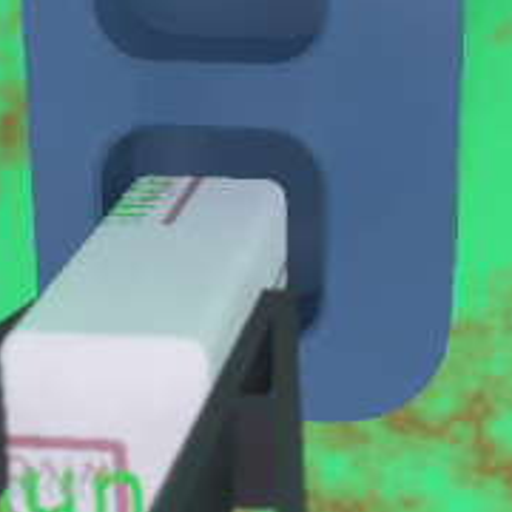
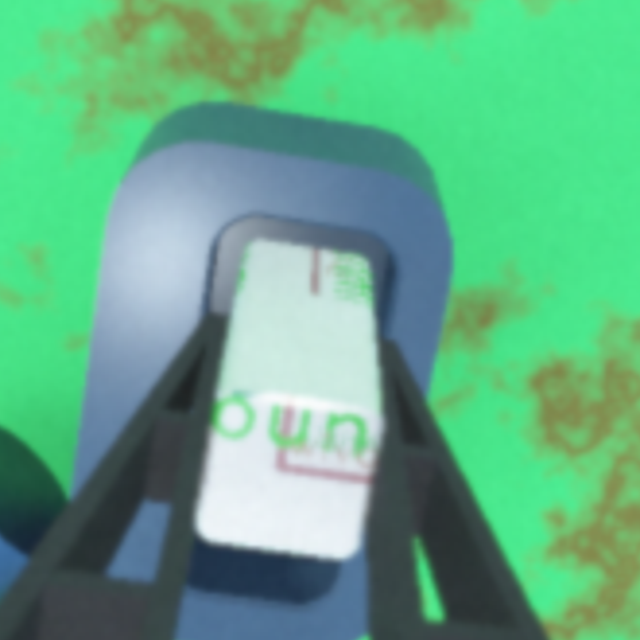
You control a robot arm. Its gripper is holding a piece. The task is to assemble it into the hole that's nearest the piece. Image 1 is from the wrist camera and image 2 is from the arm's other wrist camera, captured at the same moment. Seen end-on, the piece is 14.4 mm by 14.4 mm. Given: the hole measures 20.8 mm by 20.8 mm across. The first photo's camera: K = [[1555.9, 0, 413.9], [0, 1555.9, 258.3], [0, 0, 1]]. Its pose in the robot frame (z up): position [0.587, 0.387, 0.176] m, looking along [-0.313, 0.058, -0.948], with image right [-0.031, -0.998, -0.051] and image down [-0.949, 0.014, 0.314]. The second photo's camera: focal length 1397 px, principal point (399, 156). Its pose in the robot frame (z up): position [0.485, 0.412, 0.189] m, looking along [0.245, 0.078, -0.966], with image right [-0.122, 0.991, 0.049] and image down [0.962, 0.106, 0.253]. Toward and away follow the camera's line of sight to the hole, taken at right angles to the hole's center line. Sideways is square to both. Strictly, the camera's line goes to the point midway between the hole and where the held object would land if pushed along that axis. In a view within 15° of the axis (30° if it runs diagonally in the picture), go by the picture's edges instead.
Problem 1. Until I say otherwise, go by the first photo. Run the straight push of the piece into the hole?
Yes. It's lined up and straight, so push it straight in.
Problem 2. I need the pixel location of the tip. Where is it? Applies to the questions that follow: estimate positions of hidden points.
(210, 250)
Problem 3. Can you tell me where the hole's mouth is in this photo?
(210, 240)
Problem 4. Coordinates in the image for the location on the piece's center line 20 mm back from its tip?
(167, 325)
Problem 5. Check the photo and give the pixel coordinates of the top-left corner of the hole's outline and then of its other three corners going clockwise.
(97, 128), (321, 136), (320, 347), (105, 338)
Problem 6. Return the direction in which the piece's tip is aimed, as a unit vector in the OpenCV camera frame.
[0.05, -0.31, 0.95]
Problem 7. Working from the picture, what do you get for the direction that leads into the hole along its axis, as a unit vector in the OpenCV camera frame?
[0.05, -0.31, 0.95]
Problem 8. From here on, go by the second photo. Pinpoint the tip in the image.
(299, 305)
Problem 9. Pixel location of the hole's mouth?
(297, 312)
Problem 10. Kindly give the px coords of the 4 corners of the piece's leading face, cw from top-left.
(249, 241), (367, 259), (347, 368), (232, 351)
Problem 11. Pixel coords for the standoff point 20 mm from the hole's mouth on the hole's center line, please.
(293, 384)
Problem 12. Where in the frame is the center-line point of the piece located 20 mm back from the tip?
(294, 376)
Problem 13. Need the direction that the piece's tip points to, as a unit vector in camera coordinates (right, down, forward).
[-0.05, -0.25, 0.97]
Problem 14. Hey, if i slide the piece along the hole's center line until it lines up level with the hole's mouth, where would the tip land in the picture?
(299, 305)
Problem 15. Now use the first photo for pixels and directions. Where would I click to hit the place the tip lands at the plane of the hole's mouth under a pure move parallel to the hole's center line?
(210, 249)
